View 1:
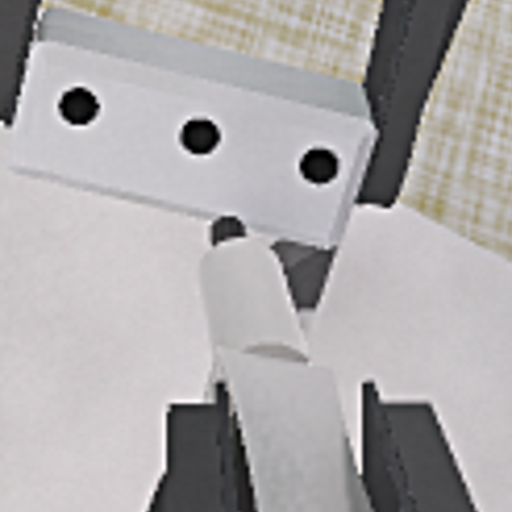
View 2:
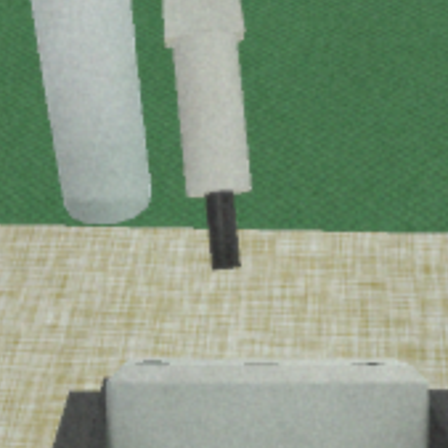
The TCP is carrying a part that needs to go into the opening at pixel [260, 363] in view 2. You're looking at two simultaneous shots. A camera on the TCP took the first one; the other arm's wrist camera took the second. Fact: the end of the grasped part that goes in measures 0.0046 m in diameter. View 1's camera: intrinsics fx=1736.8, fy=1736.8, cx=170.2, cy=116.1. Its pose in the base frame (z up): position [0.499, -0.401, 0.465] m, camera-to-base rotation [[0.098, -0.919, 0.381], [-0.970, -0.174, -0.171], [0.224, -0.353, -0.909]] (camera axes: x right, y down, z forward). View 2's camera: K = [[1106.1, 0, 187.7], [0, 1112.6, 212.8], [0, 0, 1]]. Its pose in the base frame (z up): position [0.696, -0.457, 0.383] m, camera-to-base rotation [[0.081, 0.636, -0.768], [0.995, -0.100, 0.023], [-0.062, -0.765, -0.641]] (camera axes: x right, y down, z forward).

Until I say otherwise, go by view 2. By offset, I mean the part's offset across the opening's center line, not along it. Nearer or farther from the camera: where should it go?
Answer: nearer
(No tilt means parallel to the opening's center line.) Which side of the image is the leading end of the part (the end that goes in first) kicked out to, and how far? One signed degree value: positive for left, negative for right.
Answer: -5°
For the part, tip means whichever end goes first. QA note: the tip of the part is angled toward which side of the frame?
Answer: Right
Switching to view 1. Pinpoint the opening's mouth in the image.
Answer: (200, 136)
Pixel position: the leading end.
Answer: (227, 231)
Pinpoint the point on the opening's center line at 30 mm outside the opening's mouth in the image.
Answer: (203, 232)
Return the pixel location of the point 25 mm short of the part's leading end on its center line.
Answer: (253, 331)
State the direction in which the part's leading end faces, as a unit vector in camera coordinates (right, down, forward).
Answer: [-0.09, -0.38, 0.92]
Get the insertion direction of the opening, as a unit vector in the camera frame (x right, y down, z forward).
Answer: [0.00, -0.36, 0.93]
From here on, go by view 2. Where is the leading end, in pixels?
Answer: (226, 269)
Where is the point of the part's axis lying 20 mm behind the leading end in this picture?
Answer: (214, 142)
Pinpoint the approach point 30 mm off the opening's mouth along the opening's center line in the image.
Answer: (259, 163)
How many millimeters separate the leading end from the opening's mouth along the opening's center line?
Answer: 14.1 mm
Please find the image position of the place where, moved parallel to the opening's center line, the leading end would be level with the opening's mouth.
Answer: (226, 360)
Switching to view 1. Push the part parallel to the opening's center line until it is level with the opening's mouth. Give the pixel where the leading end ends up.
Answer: (224, 186)
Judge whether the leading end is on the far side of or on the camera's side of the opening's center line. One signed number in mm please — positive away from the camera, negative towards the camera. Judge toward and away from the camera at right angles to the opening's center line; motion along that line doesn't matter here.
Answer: +7.3
